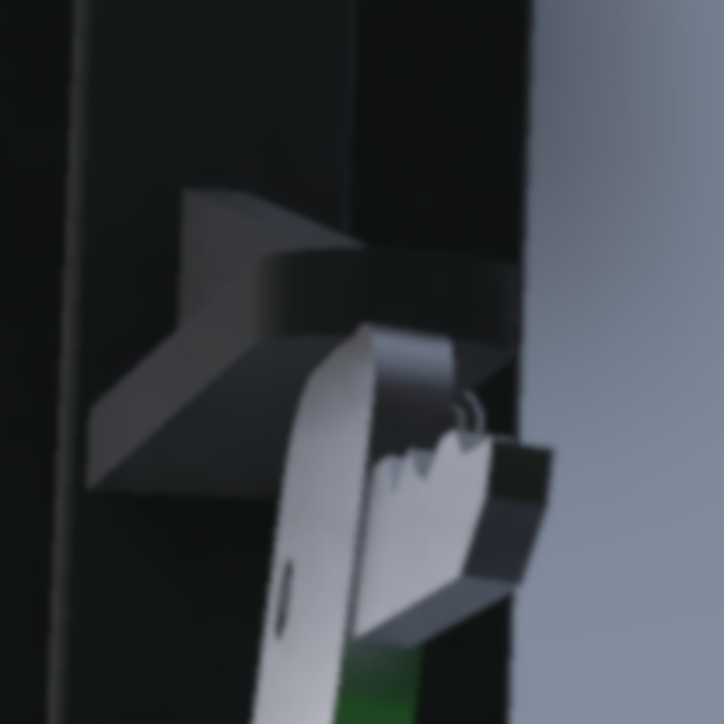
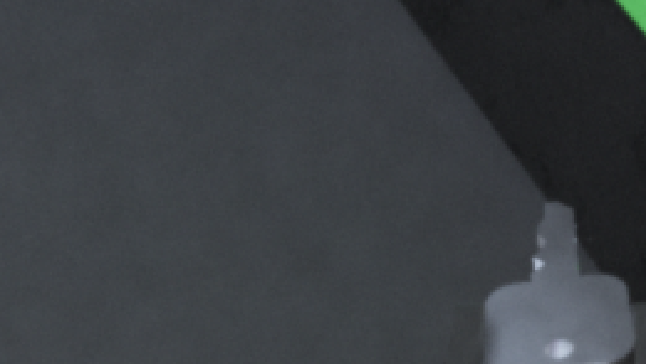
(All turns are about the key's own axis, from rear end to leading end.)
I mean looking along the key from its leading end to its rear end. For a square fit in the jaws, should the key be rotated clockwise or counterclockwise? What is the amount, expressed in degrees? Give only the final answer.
counterclockwise, 6°

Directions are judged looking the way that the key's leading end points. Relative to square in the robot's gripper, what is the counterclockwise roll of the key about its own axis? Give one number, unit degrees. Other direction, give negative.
6
